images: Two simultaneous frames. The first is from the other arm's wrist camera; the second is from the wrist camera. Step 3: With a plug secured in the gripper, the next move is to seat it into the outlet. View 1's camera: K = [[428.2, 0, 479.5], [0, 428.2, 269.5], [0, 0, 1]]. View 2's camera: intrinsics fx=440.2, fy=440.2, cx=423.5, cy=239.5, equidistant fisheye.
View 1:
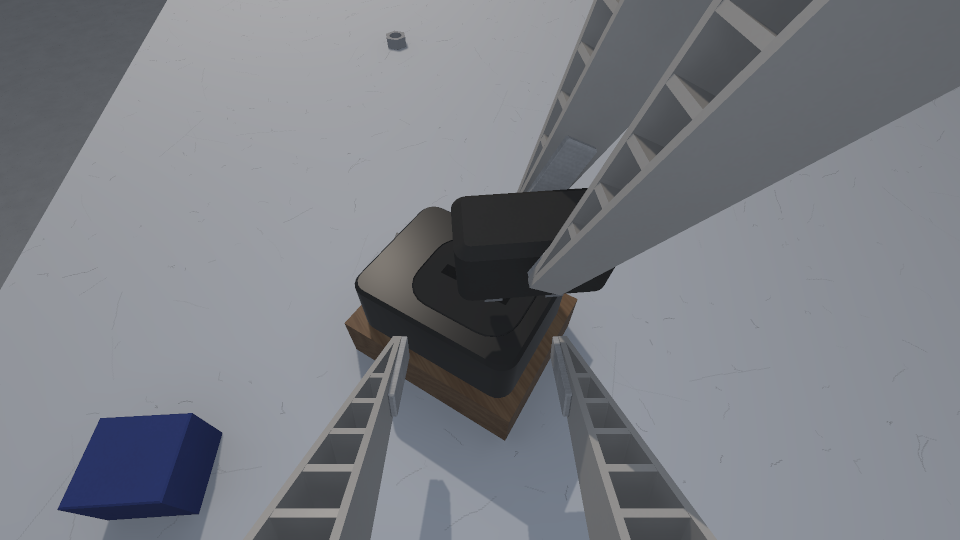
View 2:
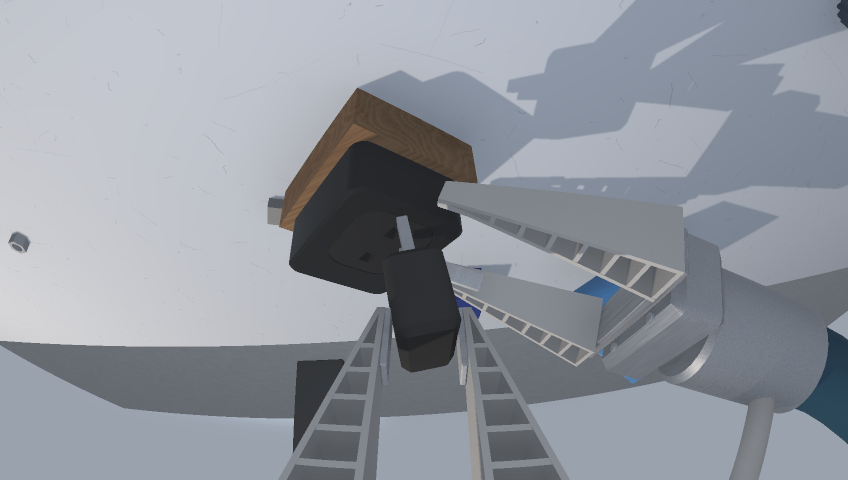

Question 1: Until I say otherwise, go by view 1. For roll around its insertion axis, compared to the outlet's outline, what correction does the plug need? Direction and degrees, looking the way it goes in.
Clockwise 36°
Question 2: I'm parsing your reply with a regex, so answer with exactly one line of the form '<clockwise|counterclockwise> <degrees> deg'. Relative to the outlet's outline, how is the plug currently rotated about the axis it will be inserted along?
counterclockwise 36 deg
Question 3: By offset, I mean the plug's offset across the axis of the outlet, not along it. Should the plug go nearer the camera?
No
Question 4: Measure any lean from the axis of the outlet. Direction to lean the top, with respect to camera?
Away from the camera.
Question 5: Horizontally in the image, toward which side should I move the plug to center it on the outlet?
The left.
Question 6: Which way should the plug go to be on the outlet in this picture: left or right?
left
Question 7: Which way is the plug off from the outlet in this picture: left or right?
right
